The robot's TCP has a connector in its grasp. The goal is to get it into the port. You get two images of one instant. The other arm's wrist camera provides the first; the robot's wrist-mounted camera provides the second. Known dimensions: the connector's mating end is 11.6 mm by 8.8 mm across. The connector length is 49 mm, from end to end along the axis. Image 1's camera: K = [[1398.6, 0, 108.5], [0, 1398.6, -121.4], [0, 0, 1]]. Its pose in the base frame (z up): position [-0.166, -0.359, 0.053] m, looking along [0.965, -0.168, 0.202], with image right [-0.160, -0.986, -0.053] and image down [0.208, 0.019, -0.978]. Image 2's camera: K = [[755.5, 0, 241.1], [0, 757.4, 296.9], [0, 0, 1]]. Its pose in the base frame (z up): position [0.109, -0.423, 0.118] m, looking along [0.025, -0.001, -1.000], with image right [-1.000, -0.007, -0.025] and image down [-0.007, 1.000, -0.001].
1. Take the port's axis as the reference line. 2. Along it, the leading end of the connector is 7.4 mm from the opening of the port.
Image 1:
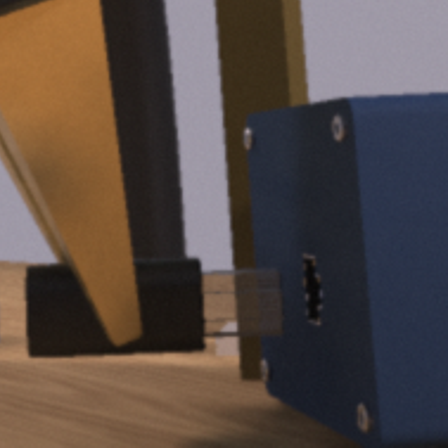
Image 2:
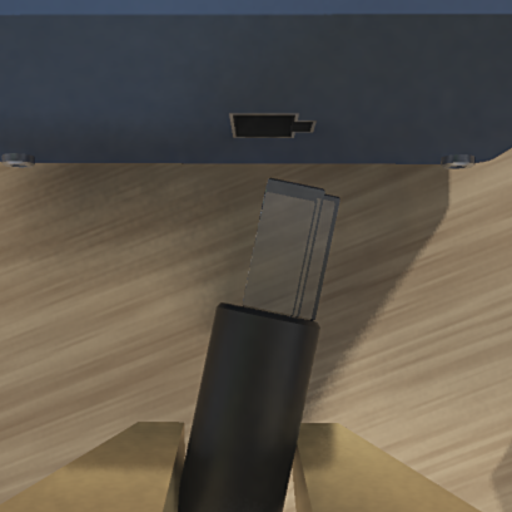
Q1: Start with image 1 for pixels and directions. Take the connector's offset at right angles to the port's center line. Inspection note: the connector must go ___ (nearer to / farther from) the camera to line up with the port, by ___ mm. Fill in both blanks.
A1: Farther from, 3.5 mm

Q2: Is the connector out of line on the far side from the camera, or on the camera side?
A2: On the camera side, 3.5 mm.

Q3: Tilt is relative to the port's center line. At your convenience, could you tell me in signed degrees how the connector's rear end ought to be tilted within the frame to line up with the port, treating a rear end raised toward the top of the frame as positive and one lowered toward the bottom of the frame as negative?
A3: -1.7°

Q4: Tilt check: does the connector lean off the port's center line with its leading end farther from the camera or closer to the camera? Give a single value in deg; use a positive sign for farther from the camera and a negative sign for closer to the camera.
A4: -11.2

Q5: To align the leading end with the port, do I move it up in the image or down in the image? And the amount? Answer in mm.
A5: 1.8 mm up

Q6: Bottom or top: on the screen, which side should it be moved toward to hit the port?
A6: top
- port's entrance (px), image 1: (311, 289)
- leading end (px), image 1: (280, 300)
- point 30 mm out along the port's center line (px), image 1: (161, 299)
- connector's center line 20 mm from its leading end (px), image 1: (177, 305)
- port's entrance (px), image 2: (263, 126)
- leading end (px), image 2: (293, 190)
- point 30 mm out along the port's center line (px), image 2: (261, 378)
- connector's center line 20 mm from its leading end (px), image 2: (260, 352)
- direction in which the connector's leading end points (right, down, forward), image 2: [0.20, -0.98, 0.01]
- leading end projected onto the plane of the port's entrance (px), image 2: (294, 129)
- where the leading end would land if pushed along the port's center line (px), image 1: (317, 298)

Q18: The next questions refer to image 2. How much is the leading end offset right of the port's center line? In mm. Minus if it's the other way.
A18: 3.6
